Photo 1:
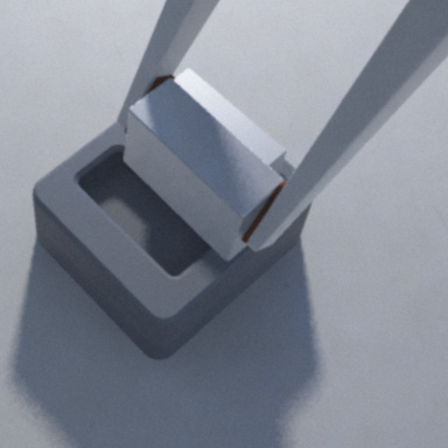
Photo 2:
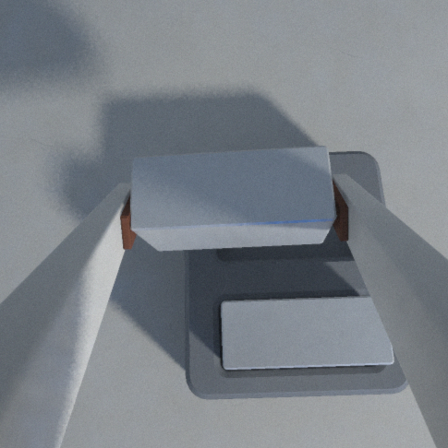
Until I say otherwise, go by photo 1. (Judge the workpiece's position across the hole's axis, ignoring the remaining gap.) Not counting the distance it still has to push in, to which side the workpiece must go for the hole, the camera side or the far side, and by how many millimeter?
To the far side, 11 mm.
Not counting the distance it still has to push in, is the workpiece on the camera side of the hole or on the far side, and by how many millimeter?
On the camera side, 11 mm.
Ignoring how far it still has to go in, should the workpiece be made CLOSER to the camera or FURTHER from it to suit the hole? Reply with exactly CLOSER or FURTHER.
FURTHER
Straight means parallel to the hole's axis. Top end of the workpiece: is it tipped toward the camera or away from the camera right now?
toward
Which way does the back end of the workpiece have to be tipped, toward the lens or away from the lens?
Away from the lens
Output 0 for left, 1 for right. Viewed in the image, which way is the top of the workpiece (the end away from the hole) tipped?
1
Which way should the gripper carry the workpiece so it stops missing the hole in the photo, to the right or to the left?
It should carry it to the left.
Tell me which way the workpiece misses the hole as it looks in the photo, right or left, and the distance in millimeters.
Right, 17 millimeters
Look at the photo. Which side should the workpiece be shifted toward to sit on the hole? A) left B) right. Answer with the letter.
A
